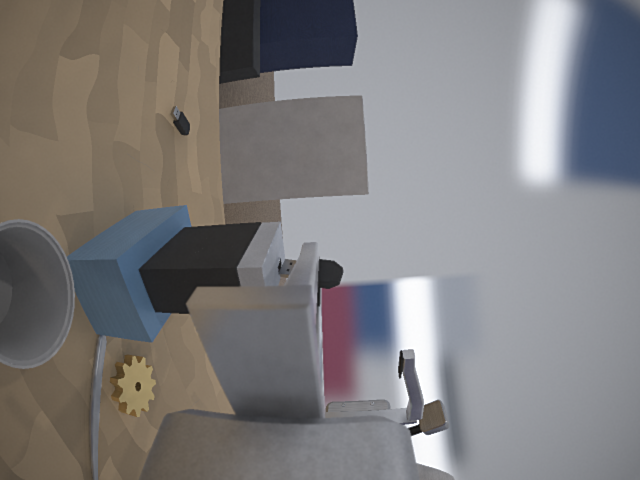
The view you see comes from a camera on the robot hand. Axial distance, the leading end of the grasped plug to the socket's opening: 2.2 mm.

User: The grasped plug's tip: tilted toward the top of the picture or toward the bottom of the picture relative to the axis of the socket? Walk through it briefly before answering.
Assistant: Tip at (282, 267)
30 mm back along its center line: (325, 274)
If it were straight, that would be at (328, 265)
The difference has a component of 7.8 px toward the bottom of the picture
At about 1.58 px/mm, that's 7.8 / 1.58 = 4.9 mm
Its tail end leans asin(4.9 / 30) = 9° that way, so its tip points toward the top of the picture
Final answer: up
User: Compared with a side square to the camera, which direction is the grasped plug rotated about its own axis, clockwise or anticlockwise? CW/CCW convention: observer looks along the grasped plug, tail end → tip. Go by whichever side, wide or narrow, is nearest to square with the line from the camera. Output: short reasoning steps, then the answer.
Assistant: Across its tip, its midline runs from (279, 275) to (286, 260)
Square to the camera, that would run from (281, 276) to (284, 258)
So it's rolled about 33° clockwise
Final answer: clockwise
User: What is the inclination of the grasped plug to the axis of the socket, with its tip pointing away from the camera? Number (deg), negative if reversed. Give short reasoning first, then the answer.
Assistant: If it were straight, the grasped plug would be seen about 80° from end-on
It's seen about 63° from end-on
Its tail end leans 80 - 63 = 17° nearer to the camera, so its tip points further from the camera
Final answer: 17
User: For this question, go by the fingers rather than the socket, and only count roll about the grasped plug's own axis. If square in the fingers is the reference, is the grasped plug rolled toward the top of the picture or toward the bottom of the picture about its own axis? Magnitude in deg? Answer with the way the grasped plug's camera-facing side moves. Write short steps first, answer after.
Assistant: Across its tip, its midline runs from (279, 275) to (286, 260)
Square in the fingers, that would run from (278, 272) to (286, 263)
So it's rolled about 24° toward the bottom of the picture
Final answer: 24 degrees down
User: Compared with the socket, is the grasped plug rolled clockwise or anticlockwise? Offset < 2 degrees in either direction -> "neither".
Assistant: anticlockwise
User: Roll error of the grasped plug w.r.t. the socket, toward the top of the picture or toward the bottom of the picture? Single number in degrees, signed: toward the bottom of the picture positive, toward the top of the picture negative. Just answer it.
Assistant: 24
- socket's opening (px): (279, 265)
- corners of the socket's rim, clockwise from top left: (280, 257), (281, 264), (278, 274), (277, 267)
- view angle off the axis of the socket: 79 degrees
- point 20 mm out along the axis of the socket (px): (309, 264)
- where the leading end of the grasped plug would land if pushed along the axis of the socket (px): (279, 267)
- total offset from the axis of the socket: 2.0 mm
